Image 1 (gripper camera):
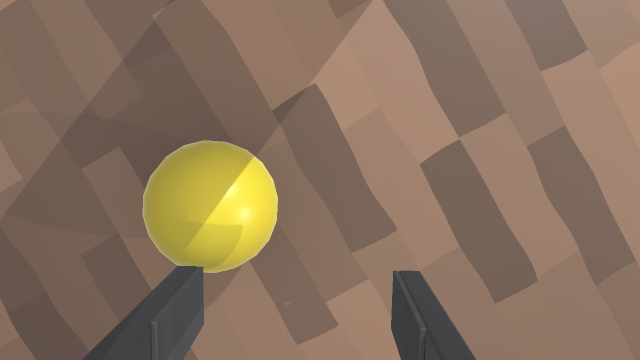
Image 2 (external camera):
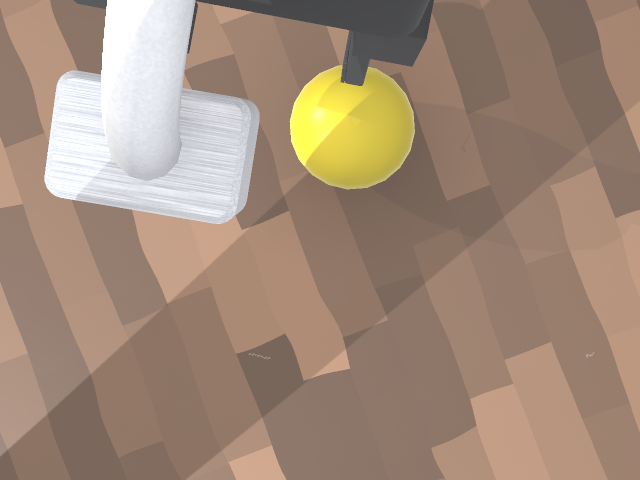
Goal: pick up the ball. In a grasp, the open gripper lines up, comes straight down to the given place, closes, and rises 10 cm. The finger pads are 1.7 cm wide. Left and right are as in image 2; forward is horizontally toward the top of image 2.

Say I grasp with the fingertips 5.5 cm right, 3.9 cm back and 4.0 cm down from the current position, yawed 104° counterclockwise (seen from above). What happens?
A finger hits the ball on the way in.
